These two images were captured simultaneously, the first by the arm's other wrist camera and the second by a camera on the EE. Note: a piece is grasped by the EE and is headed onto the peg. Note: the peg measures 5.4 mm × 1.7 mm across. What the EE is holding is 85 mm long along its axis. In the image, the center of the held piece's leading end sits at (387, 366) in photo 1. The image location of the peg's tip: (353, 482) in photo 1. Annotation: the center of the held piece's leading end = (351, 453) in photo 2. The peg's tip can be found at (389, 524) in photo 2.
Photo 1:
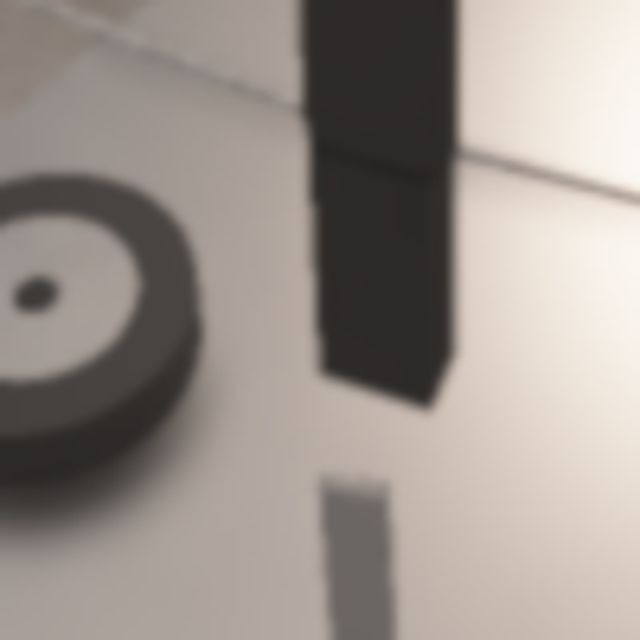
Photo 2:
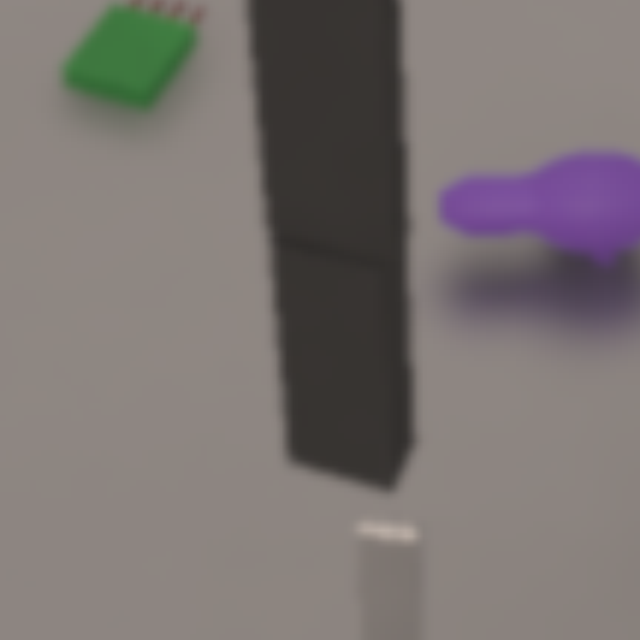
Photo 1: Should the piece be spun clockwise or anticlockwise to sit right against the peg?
anticlockwise
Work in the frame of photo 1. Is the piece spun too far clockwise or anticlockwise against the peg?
clockwise
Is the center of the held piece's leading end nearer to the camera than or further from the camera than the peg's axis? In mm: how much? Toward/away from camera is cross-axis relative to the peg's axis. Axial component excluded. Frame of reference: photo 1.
1 mm further
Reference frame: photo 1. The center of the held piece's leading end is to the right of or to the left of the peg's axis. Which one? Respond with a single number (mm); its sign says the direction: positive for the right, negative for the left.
3
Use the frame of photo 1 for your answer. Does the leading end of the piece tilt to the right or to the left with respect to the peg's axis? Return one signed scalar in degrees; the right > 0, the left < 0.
-1
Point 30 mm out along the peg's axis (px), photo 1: (336, 208)
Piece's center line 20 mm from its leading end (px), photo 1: (383, 183)
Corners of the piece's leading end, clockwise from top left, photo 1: (344, 318), (458, 355), (431, 416), (315, 377)
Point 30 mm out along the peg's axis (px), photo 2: (383, 271)
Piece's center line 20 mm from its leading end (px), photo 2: (340, 273)
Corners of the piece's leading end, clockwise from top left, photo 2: (311, 412), (418, 442), (393, 497), (285, 465)
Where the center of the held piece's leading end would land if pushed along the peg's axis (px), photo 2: (355, 542)
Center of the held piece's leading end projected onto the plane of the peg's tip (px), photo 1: (392, 462)
